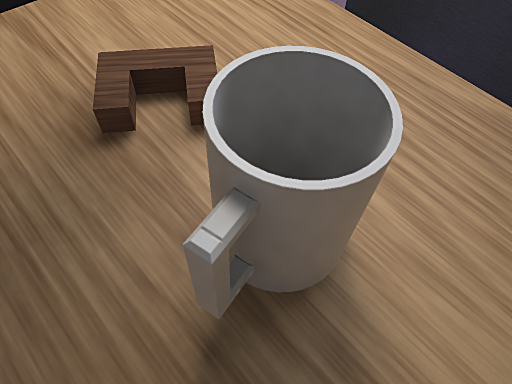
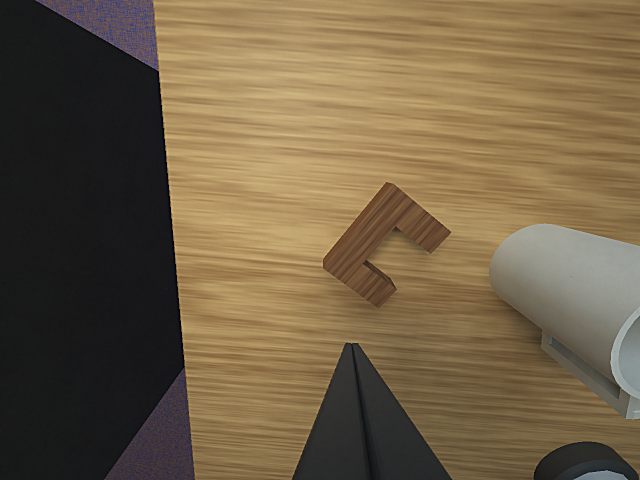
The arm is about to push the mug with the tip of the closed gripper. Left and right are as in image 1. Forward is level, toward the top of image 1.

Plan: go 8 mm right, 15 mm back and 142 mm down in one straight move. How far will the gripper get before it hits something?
About 102 mm
